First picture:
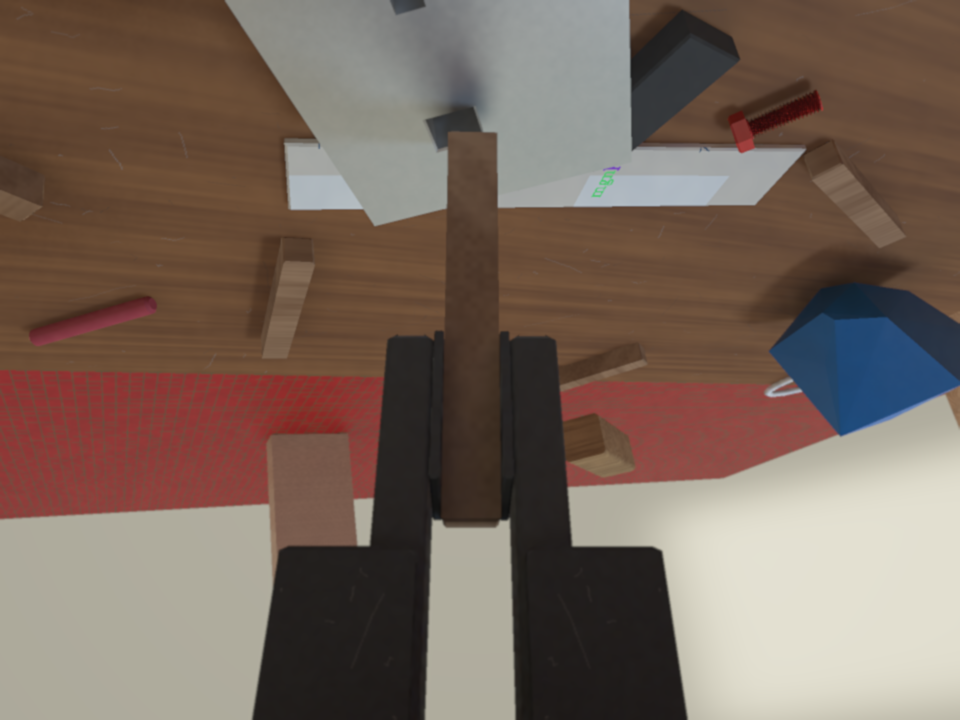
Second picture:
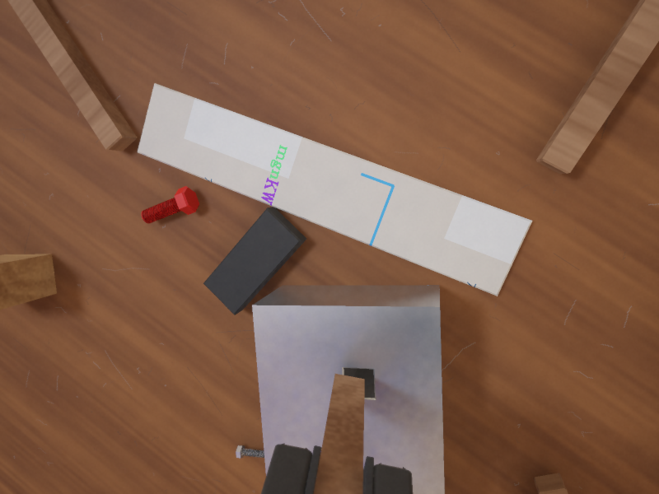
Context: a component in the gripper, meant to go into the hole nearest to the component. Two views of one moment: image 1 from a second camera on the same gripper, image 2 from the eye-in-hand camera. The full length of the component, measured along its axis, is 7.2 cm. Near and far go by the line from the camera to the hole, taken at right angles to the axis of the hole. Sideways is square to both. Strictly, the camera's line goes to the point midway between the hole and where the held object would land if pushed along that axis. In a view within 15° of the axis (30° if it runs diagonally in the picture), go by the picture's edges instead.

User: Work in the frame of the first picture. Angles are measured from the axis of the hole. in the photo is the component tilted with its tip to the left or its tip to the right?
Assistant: right

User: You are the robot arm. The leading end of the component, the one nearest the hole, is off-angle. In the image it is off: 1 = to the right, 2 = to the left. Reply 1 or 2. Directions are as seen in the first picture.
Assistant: 1

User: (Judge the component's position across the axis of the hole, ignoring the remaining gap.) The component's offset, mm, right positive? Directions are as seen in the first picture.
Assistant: 3 mm

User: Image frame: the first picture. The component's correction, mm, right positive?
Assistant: -3 mm

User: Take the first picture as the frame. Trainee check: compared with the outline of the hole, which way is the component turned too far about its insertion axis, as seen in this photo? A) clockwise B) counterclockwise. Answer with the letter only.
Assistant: A

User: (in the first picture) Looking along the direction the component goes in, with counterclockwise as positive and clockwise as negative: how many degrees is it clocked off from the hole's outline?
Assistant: -12.4°
